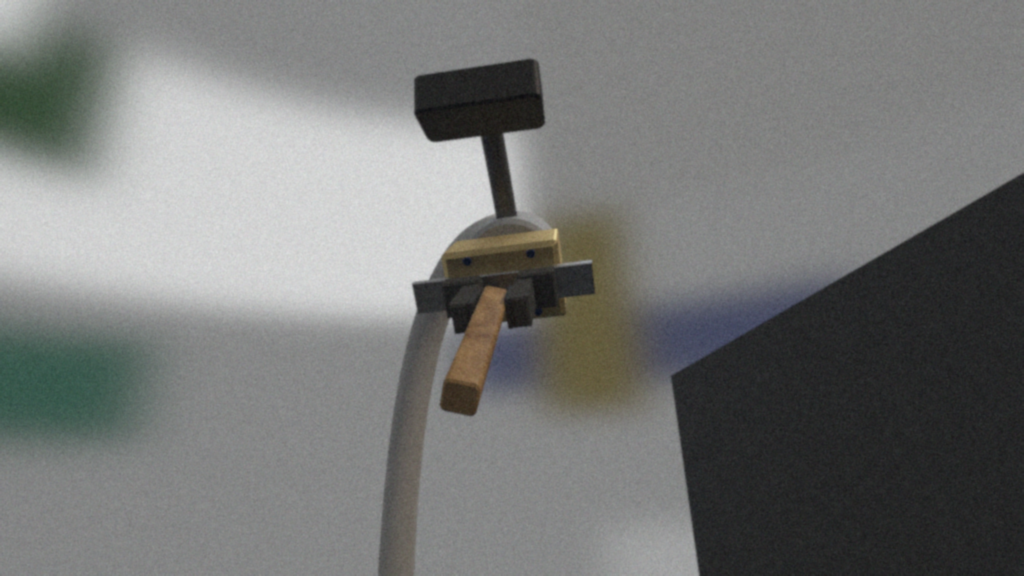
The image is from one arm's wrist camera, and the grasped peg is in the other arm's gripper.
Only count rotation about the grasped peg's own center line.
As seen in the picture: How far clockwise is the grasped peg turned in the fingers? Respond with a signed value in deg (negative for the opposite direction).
18.9
